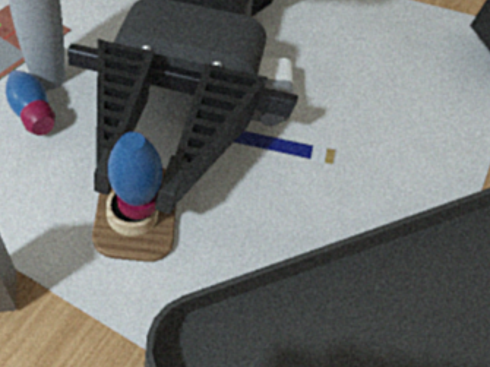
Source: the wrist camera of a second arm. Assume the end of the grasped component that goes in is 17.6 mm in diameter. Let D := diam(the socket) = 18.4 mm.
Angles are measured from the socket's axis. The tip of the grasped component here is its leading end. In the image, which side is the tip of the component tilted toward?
Right
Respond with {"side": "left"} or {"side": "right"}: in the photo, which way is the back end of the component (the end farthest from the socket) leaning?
{"side": "left"}
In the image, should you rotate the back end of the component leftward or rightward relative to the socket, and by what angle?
Rightward, 4°
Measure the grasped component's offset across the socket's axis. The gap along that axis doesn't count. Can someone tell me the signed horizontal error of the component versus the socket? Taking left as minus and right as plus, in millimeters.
+3.1 mm
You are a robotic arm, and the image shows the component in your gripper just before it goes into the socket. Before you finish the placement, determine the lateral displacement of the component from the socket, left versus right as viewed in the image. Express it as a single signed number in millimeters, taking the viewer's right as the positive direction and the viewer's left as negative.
+3.1 mm
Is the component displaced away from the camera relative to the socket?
No
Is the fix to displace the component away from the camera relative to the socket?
Yes
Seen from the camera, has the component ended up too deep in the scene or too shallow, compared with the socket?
Too shallow
